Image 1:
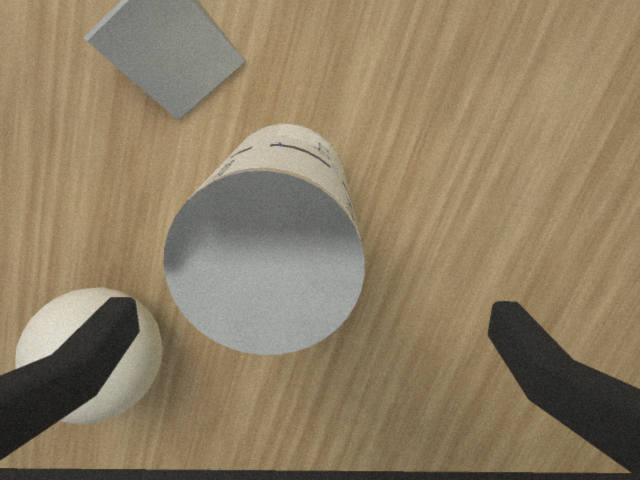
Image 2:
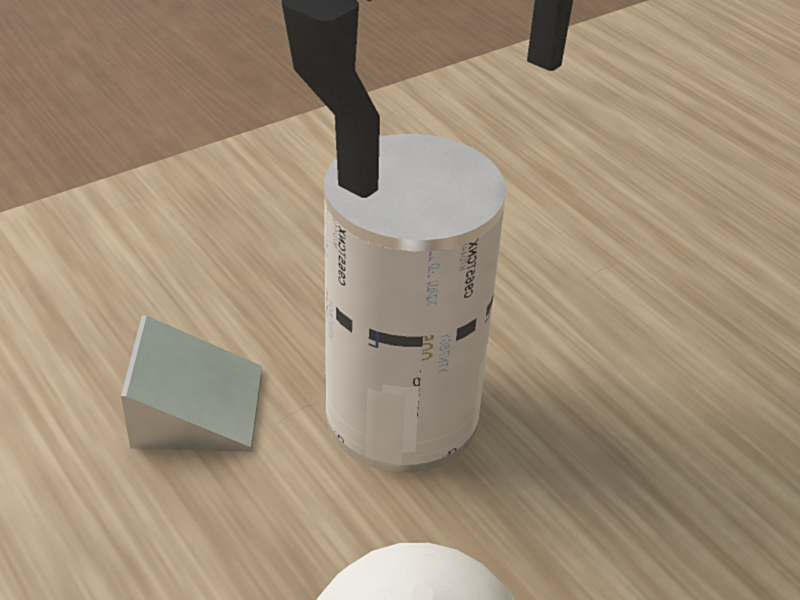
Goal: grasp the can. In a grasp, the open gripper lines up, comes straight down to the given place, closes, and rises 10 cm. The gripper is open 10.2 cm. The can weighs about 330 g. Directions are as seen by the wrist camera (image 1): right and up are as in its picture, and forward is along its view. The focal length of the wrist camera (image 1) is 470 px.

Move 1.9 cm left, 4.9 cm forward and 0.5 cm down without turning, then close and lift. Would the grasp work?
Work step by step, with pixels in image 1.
Open fingertips: [137, 308] and [396, 311]
Their height above the table: 10.0 cm
Way in: clear.
The fingers overlap it by 2.2 cm from their tips.
They meet a corner or a slope.
That's too steep for friction to hold.
Answer: No.

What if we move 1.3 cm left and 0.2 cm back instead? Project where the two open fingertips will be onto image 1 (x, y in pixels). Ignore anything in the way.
[88, 317] and [447, 321]

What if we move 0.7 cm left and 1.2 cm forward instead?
[130, 309] and [453, 313]

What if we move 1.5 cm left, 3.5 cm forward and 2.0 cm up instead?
[134, 247] and [414, 250]

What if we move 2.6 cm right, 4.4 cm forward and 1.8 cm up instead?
[251, 251] and [516, 254]

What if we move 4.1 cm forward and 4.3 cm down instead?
[180, 413] and [450, 416]

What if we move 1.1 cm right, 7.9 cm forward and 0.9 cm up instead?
[228, 268] and [450, 271]

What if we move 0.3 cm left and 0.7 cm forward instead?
[135, 312] and [471, 316]

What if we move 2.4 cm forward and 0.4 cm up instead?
[165, 294] and [464, 297]
